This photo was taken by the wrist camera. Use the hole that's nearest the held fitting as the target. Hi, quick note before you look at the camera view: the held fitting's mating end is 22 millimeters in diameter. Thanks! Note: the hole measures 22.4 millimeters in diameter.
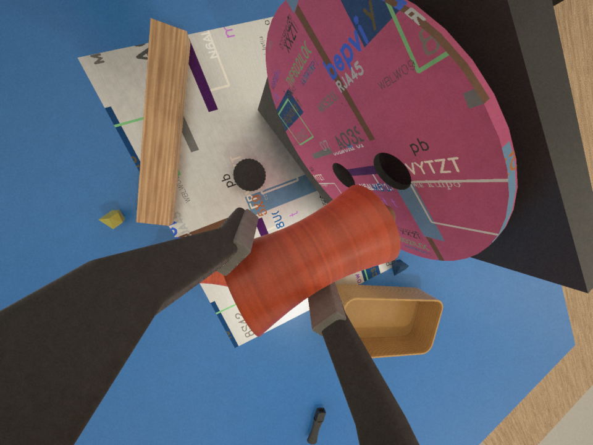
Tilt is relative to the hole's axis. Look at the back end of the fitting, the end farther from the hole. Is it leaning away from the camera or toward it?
Toward it
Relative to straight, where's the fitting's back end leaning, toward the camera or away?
It's leaning toward the camera.
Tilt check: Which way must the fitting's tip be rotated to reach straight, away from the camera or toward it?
The tip must be rotated 9° toward the camera.
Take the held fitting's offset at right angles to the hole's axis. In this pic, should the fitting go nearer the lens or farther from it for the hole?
Nearer
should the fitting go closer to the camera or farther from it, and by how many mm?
closer to the camera, 9.0 mm
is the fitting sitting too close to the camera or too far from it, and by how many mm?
too far from the camera, 9.0 mm
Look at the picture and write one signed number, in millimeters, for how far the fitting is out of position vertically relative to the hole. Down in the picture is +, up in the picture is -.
+14.4 mm
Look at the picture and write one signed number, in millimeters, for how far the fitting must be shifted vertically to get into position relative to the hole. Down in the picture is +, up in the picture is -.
-14.4 mm
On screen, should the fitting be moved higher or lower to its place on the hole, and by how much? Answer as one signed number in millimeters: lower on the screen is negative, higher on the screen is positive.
+14.4 mm
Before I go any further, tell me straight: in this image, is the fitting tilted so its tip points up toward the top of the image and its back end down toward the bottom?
No
